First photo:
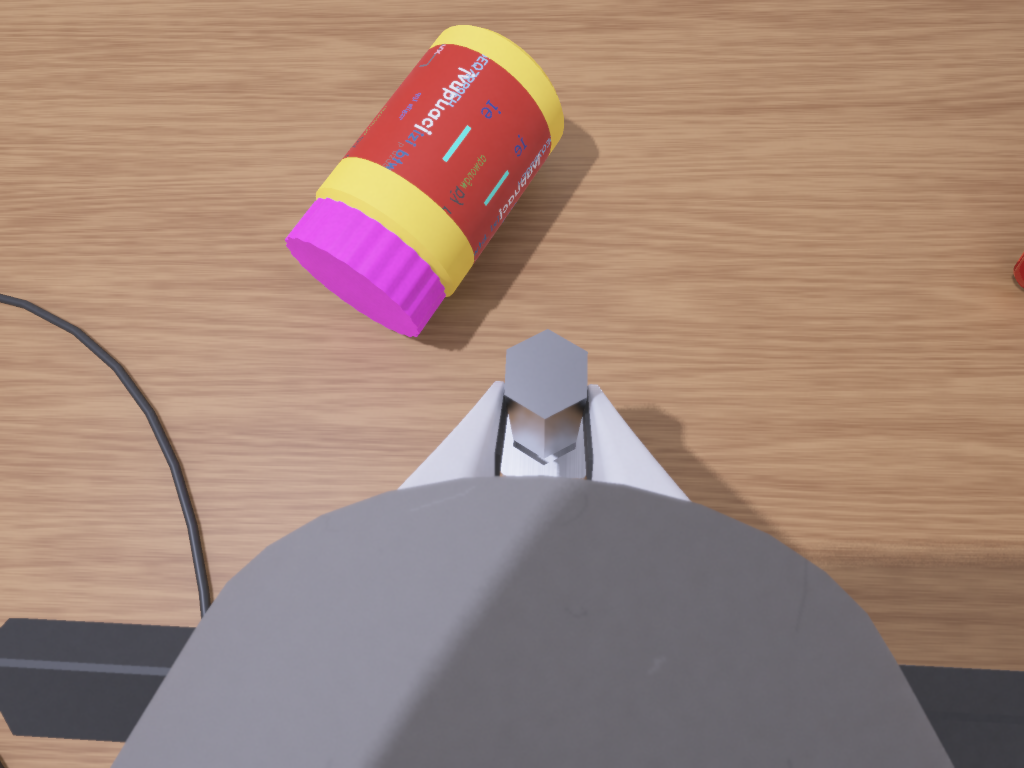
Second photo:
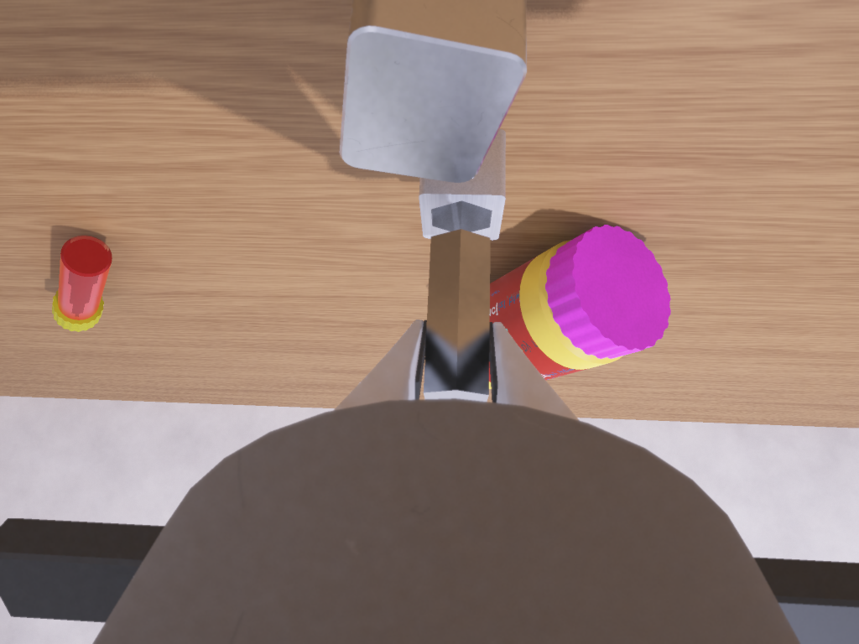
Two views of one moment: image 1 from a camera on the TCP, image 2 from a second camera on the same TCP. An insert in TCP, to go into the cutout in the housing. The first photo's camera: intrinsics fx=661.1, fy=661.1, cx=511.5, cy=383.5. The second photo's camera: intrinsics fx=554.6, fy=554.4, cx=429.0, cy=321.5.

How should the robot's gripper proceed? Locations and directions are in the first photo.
It's lined up and straight, so slide it straight in.
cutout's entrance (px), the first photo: (544, 429)
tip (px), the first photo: (545, 423)
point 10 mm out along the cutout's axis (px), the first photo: (545, 419)
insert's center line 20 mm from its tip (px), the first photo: (545, 399)
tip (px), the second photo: (460, 244)
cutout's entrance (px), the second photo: (461, 218)
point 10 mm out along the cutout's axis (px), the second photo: (460, 255)
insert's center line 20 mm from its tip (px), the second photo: (458, 323)
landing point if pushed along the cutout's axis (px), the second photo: (461, 218)
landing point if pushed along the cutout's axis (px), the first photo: (544, 430)
